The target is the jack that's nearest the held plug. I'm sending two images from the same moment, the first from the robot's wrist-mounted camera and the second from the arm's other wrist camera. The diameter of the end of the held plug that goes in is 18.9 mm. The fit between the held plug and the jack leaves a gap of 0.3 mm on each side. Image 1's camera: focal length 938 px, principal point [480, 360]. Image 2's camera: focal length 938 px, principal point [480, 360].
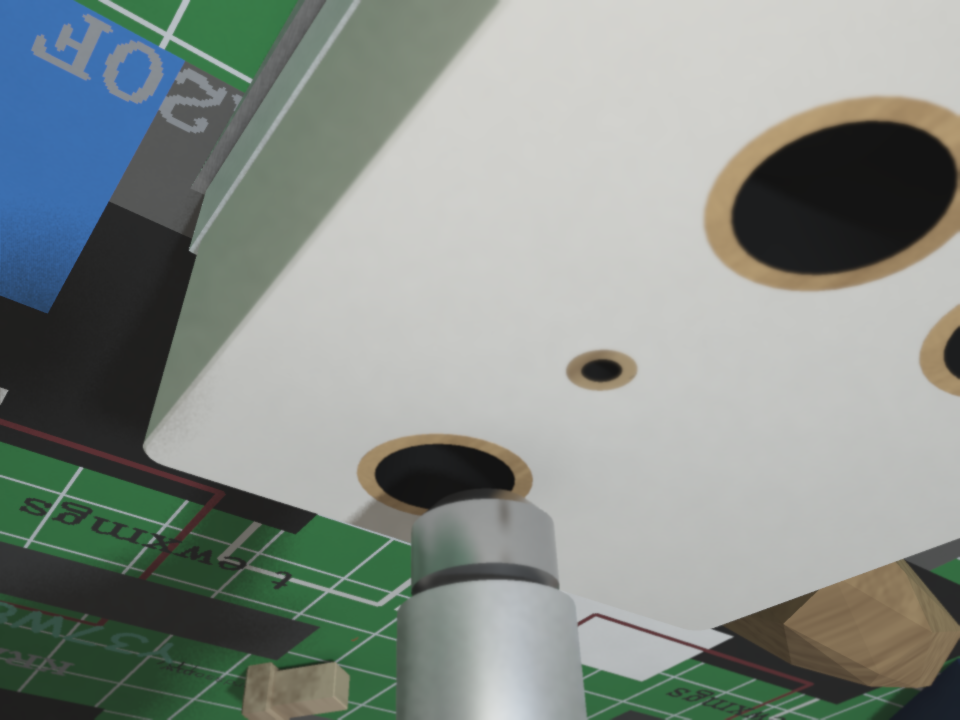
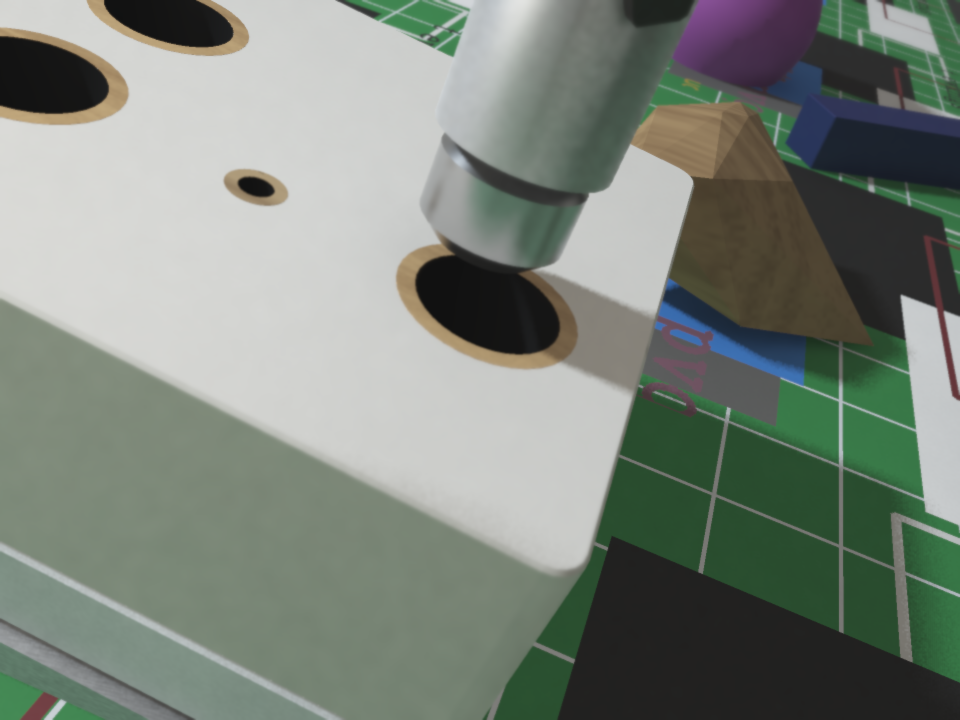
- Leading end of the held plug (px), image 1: [481, 510]

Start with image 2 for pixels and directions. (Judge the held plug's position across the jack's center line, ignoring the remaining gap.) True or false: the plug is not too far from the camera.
False
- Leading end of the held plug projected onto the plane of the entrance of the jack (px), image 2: [470, 275]
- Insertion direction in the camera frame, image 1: [0.03, -0.81, 0.58]
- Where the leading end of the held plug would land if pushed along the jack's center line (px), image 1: [483, 476]
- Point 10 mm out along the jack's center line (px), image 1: [440, 546]
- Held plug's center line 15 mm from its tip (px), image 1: [486, 620]
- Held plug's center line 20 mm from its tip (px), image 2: [544, 96]

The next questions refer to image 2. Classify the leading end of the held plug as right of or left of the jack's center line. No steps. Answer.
Left

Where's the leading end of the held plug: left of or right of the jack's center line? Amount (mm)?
3.5 mm left
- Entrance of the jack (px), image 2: [488, 302]
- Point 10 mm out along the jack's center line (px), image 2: [517, 238]
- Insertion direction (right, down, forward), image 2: [-0.34, 0.73, 0.59]
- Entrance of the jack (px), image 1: [444, 479]

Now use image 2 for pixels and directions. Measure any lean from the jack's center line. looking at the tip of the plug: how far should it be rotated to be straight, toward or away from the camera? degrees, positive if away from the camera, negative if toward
+4°
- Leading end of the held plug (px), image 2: [483, 243]

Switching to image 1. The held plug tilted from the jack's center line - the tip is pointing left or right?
Left

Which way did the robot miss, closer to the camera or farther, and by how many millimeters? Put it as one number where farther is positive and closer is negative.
-1.2 mm

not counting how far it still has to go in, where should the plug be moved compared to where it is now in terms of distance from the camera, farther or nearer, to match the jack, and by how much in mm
farther, 1.2 mm
